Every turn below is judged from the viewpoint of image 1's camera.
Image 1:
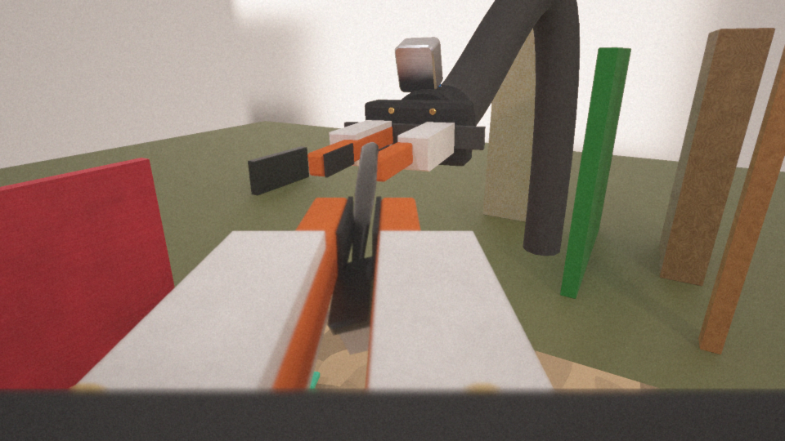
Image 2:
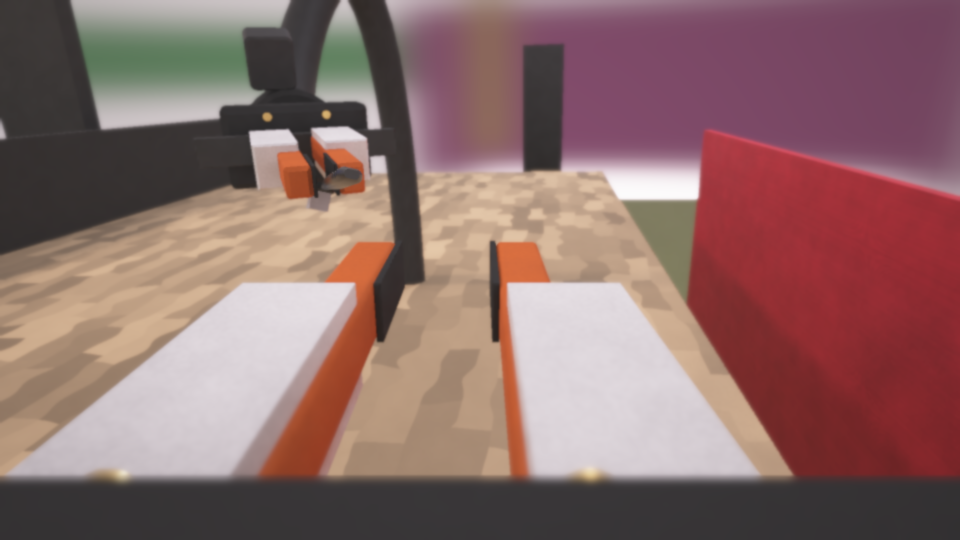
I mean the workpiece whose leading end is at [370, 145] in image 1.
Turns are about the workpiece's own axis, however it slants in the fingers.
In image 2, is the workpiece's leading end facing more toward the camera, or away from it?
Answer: toward
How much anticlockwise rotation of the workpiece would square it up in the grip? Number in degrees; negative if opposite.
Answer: -18
